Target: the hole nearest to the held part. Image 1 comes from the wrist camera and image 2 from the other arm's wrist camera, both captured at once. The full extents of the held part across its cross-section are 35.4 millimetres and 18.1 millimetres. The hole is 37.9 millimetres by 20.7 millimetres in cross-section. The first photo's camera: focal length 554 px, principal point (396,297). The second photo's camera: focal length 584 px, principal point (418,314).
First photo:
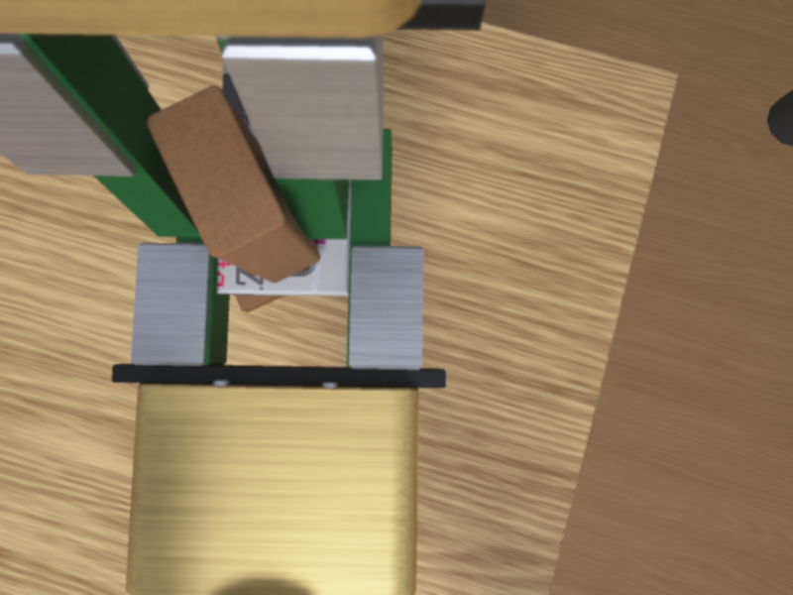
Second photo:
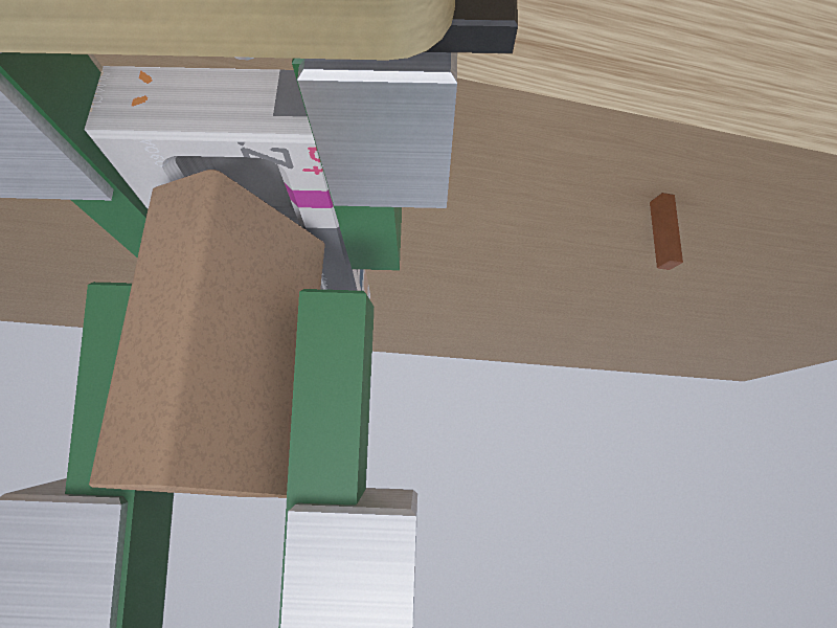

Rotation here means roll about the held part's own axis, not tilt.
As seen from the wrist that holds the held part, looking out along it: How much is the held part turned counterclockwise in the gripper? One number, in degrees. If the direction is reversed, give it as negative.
+28
